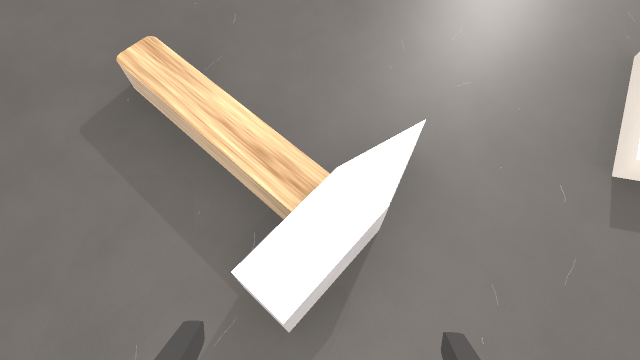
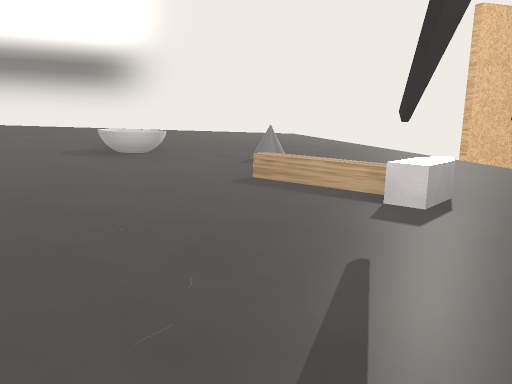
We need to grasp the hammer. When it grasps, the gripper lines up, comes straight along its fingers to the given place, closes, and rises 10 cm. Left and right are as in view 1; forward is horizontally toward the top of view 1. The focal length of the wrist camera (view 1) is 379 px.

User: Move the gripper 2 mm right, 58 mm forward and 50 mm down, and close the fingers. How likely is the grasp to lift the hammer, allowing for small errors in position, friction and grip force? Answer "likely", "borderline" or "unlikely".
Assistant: borderline

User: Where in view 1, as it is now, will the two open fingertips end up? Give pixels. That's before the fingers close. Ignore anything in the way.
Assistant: (252, 214) and (398, 219)

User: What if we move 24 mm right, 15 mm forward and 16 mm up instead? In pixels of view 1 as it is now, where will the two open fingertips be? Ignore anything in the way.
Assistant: (281, 266) and (536, 277)

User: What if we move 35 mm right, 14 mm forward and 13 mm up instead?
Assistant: (321, 273) and (573, 284)

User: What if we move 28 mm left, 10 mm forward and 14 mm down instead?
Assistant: (138, 303) and (343, 312)
